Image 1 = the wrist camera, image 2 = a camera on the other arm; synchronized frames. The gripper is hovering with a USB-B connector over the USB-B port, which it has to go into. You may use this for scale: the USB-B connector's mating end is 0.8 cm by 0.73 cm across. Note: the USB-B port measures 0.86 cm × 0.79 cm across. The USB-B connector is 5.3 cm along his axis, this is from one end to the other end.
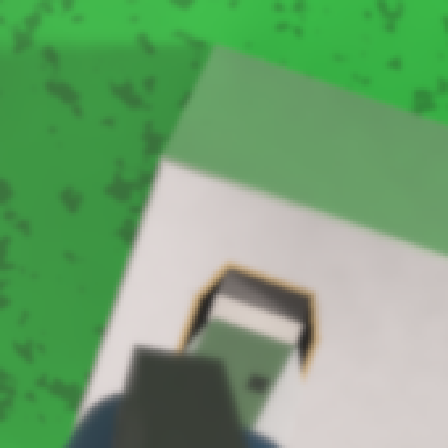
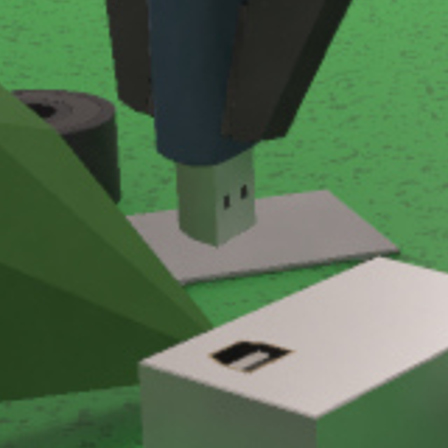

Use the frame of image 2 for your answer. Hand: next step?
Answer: Swing the USB-B connector's tail end 7.3° away from the camera, pivoting on its leading end. Roll it 3.5° clockwise, as seen from its tail end. Move the USB-B connector 3.6 mm right and 3.9 mm towards the camera. Then guide it straight in.
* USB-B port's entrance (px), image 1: x=253, y=327
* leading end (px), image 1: x=244, y=374
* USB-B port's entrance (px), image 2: x=248, y=355
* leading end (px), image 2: x=214, y=230
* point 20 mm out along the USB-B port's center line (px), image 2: x=242, y=209
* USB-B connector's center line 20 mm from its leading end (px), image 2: x=208, y=85
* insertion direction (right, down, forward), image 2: [0.02, 0.94, 0.35]
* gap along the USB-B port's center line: 16.1 mm
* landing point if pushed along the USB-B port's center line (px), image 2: x=220, y=345
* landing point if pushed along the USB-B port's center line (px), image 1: x=281, y=266
